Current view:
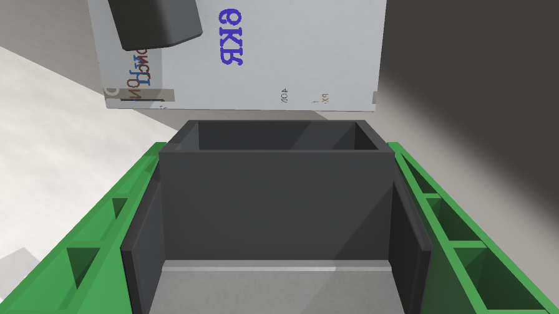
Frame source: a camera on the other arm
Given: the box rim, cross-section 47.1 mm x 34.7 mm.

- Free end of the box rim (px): [276, 133]
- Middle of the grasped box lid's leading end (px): [248, 77]
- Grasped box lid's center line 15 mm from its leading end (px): [246, 12]
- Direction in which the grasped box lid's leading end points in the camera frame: [0.00, 0.88, 0.47]
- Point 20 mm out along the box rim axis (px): [276, 46]
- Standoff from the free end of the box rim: 12.7 mm
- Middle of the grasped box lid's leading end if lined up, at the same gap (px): [276, 79]
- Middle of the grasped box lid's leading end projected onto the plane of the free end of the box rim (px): [249, 129]

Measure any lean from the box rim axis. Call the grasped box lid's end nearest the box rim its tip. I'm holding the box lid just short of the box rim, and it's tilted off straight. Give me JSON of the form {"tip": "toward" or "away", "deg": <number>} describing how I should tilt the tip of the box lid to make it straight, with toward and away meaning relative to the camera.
{"tip": "toward", "deg": 13}

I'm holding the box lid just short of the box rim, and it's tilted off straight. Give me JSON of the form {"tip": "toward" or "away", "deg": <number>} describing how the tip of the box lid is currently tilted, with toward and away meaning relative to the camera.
{"tip": "away", "deg": 13}

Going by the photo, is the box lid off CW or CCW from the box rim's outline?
It's off 2° CW.

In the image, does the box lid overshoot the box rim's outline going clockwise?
Yes.

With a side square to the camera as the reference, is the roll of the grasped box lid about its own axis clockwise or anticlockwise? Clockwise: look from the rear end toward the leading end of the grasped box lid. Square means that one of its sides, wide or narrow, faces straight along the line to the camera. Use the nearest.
Clockwise

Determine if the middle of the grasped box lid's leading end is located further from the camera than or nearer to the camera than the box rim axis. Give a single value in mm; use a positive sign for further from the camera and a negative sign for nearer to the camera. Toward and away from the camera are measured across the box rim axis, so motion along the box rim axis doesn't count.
4.8

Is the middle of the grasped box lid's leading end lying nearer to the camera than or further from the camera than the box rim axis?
Further
